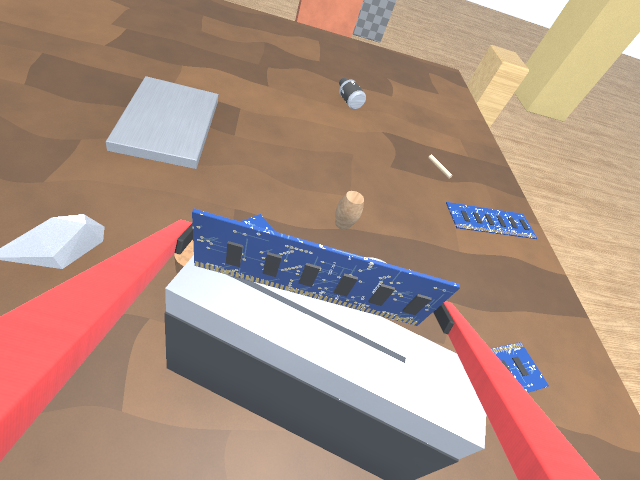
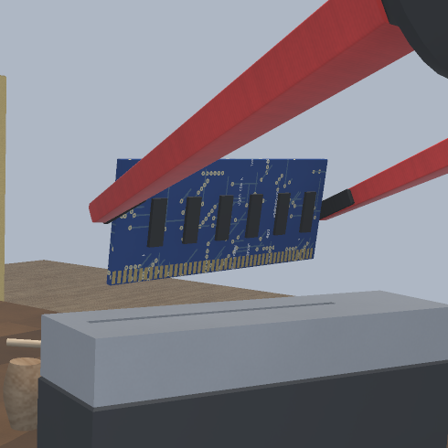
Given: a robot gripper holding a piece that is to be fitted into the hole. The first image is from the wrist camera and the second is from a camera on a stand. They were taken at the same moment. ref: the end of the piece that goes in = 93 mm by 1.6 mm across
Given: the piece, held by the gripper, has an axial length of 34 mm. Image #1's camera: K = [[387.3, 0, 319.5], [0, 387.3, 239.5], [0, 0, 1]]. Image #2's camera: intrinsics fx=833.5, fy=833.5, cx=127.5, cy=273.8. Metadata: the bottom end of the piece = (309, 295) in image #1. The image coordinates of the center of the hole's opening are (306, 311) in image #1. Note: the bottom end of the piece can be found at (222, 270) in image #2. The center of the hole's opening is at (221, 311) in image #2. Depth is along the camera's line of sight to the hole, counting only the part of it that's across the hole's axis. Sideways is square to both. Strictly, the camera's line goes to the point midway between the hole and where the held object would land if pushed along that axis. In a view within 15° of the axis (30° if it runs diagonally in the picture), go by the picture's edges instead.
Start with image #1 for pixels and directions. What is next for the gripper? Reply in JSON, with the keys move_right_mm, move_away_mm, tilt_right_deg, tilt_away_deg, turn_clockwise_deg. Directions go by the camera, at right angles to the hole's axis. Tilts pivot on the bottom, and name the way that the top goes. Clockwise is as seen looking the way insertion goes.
{"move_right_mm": 1.7, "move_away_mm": 1.5, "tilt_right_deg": 0, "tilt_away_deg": 6, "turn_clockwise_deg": 13}
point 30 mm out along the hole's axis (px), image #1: (325, 270)
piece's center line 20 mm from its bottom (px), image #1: (320, 270)
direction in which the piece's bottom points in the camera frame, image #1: [-0.24, 0.56, 0.79]
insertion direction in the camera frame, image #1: [-0.27, 0.63, 0.72]
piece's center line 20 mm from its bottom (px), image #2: (229, 206)
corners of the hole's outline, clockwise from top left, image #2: (89, 321), (328, 302), (334, 303), (94, 322)
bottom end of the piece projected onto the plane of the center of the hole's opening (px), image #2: (220, 312)
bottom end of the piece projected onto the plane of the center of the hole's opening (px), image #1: (301, 311)
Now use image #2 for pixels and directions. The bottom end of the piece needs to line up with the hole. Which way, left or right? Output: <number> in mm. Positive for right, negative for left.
0.5
